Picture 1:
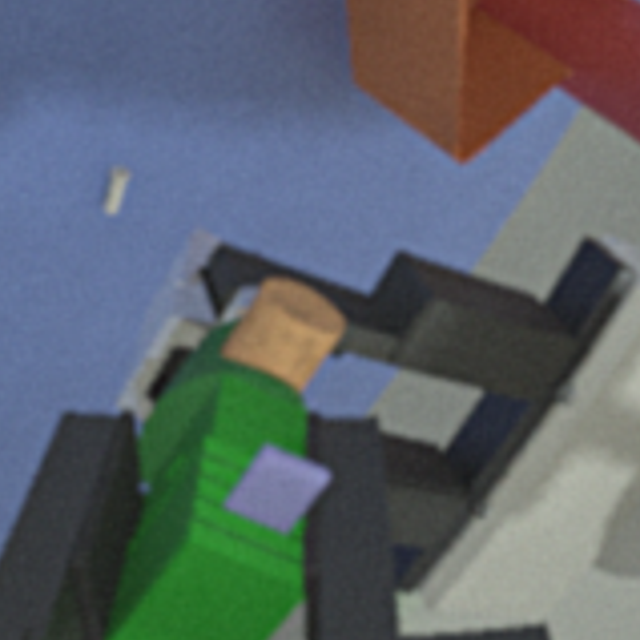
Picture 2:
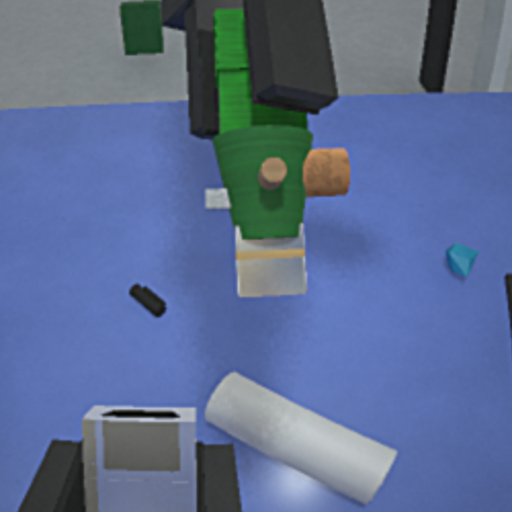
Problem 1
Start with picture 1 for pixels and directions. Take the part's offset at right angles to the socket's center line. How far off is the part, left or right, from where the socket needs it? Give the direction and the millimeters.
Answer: 8.6 mm right
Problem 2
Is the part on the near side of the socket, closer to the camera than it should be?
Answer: Yes
